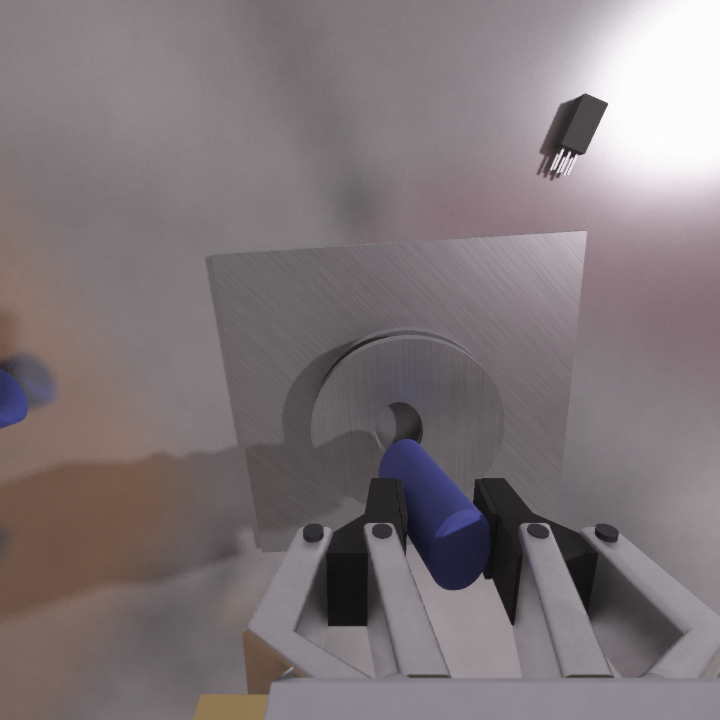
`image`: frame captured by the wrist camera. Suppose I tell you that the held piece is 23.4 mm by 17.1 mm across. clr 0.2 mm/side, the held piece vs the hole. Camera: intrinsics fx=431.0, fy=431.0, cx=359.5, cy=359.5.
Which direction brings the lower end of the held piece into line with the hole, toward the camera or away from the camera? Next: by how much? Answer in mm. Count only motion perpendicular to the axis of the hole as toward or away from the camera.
Toward, 4.1 mm

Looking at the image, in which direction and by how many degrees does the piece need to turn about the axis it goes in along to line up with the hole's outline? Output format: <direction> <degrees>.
counterclockwise 4

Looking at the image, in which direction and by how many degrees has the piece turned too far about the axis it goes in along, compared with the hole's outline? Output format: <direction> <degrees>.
clockwise 4

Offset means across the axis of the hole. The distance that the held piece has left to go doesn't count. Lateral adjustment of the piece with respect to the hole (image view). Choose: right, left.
Right

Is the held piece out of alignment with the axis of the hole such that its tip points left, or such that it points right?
Left

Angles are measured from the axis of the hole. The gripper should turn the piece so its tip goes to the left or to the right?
So the tip goes to the right.

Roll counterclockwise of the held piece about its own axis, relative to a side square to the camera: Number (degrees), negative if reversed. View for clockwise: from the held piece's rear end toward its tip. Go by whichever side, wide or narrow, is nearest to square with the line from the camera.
-33

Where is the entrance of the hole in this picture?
[399, 431]

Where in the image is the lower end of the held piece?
[401, 469]

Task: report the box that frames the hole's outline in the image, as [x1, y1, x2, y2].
[375, 402, 422, 459]

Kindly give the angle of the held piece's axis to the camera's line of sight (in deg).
37°

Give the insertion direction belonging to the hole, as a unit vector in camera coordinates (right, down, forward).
[0.00, -0.33, 0.95]

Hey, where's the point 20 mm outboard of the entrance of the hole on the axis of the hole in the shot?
[404, 461]

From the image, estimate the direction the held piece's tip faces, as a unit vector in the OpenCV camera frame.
[-0.28, -0.27, 0.92]

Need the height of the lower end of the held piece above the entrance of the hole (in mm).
18.2 mm

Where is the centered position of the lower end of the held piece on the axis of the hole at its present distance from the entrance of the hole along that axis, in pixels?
[404, 458]

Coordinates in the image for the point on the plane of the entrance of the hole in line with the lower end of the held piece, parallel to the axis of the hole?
[397, 441]

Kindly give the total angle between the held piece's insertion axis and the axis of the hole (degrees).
16°
